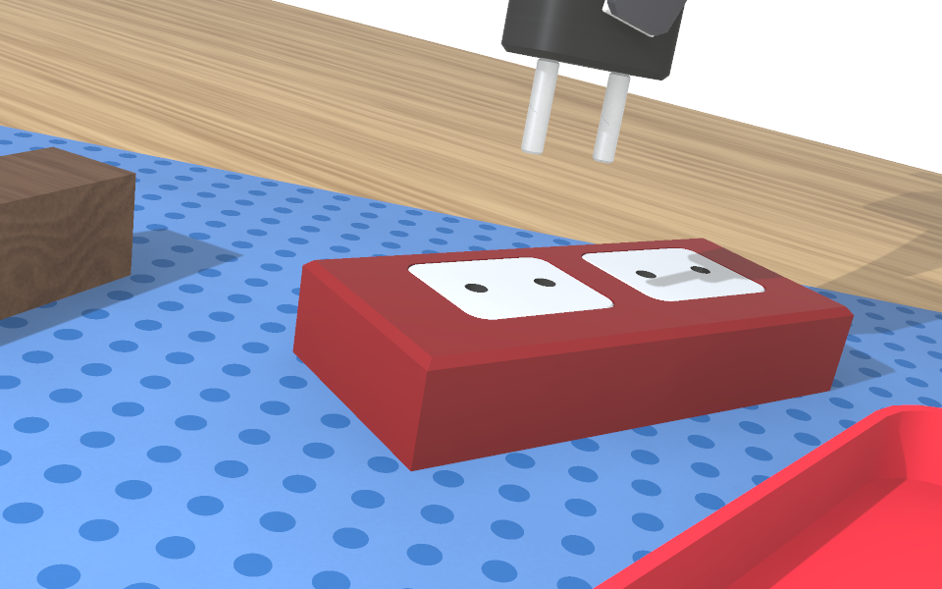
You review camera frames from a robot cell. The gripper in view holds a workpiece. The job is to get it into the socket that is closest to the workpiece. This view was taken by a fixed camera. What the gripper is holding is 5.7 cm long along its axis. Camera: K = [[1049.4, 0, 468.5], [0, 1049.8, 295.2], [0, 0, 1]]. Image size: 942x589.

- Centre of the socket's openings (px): x=511, y=285
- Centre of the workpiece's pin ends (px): x=567, y=157
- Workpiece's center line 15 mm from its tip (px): x=582, y=82
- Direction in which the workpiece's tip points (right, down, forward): [-0.18, 0.96, 0.22]
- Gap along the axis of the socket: 33 mm
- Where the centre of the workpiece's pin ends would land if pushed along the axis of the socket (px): x=537, y=307
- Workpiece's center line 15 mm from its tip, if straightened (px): x=582, y=83
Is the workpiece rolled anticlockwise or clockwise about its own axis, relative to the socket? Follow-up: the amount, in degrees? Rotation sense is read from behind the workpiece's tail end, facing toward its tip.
0°
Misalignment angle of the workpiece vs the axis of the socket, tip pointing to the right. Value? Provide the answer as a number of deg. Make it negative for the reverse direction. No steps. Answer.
0
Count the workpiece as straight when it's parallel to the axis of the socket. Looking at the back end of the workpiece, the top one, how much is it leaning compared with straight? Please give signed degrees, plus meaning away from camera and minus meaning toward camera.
+8°
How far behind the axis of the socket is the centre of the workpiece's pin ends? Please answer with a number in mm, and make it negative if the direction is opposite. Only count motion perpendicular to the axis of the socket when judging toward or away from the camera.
-11
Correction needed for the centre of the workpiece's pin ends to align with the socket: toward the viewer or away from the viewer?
Away
